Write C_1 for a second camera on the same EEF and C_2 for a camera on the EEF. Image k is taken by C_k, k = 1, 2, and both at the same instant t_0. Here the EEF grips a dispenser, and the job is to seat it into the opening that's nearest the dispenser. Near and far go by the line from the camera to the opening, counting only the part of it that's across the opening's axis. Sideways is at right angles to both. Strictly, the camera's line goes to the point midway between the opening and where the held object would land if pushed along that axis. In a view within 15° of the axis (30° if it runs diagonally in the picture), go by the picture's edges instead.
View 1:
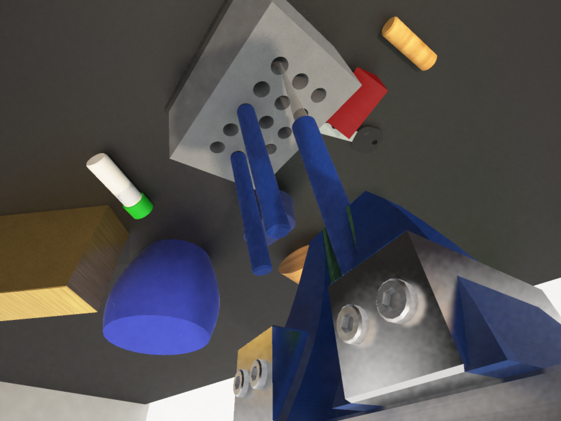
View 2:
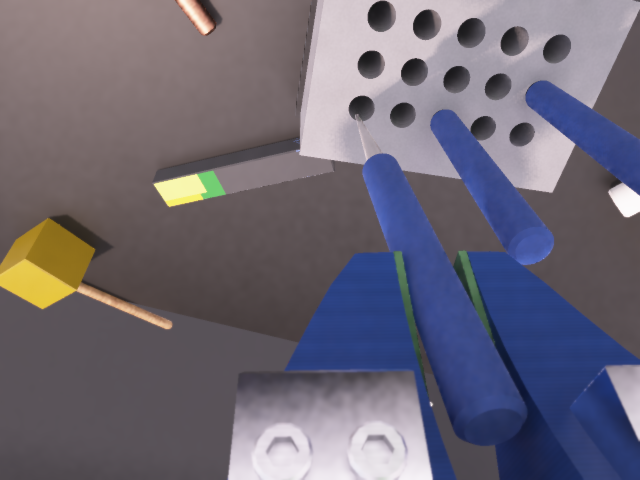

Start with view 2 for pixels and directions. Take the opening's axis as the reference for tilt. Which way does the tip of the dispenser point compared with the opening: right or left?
Left
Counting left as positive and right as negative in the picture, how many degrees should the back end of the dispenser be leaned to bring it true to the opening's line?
3°
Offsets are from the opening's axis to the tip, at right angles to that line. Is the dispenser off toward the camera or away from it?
away
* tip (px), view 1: (280, 63)
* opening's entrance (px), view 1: (279, 66)
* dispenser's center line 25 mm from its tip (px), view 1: (293, 99)
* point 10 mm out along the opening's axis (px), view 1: (285, 78)
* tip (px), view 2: (356, 115)
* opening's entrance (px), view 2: (361, 108)
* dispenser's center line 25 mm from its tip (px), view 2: (370, 146)
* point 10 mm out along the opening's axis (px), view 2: (365, 119)
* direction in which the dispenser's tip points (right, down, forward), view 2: [-0.08, -0.54, 0.84]
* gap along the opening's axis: 2.3 mm
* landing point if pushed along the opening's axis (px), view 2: (356, 113)
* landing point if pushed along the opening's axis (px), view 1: (278, 61)
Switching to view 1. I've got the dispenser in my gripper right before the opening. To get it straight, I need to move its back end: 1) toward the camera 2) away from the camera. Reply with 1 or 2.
1
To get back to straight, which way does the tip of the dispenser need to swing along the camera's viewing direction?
Away from the camera
